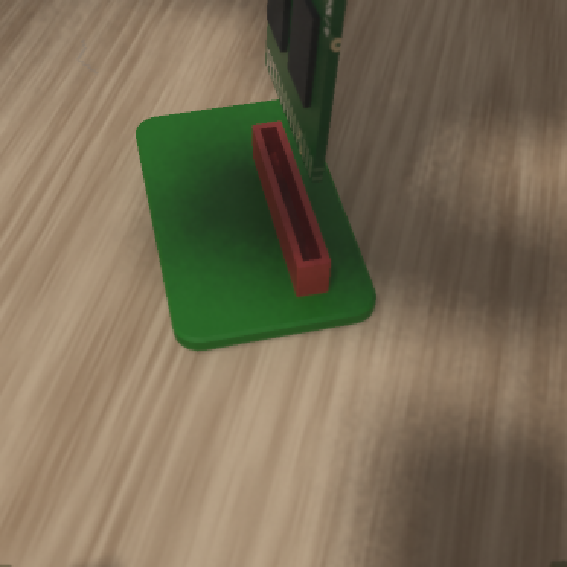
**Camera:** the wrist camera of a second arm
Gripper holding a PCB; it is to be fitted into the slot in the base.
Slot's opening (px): [288, 189]
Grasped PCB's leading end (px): [291, 119]
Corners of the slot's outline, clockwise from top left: [259, 128], [276, 126], [321, 258], [303, 261]
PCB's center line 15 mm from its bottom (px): [299, 30]
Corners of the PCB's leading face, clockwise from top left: [264, 63], [274, 63], [322, 183], [311, 184]
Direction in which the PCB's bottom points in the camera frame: [-0.06, 0.61, 0.79]
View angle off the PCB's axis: 55 degrees
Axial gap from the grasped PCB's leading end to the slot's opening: 12.4 mm
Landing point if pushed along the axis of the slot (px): [290, 179]
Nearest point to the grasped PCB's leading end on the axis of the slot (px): [289, 129]
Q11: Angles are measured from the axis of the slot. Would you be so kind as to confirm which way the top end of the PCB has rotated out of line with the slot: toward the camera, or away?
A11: Away
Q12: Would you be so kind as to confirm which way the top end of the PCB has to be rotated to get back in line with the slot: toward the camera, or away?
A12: Toward
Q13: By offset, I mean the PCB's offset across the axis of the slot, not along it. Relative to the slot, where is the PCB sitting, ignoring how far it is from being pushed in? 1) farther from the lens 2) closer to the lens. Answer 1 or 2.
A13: 1
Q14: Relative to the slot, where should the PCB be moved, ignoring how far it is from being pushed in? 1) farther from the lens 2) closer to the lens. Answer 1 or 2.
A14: 2
